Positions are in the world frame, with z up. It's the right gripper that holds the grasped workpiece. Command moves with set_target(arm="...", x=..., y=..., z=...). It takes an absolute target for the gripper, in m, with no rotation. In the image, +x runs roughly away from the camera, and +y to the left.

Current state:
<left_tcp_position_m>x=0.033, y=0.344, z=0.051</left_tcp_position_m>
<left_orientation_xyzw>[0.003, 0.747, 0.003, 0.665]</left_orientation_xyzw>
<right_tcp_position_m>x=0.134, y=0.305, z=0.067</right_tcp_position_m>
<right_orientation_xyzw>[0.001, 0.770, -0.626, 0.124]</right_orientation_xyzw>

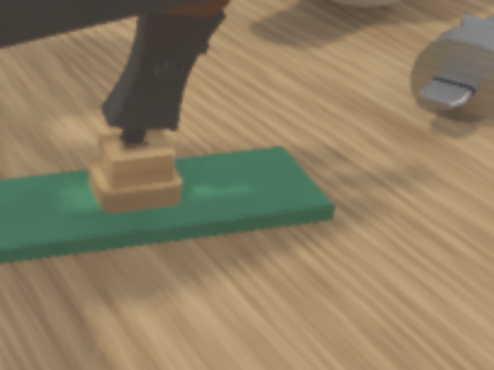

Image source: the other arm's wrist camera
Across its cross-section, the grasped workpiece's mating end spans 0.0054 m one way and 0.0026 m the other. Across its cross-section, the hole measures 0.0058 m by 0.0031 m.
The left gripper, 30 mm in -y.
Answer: set_target(arm="left", x=0.033, y=0.314, z=0.051)
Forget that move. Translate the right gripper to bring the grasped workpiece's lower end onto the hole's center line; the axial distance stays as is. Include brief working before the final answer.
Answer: Now at x=0.134, y=0.305, z=0.067
Move by x=-0.001, y=-0.001, z=0.000
x: 0.134 - 0.001 = 0.133
y: 0.305 - 0.001 = 0.304
z: 0.067 + 0.000 = 0.067
Answer: set_target(arm="right", x=0.133, y=0.304, z=0.067)
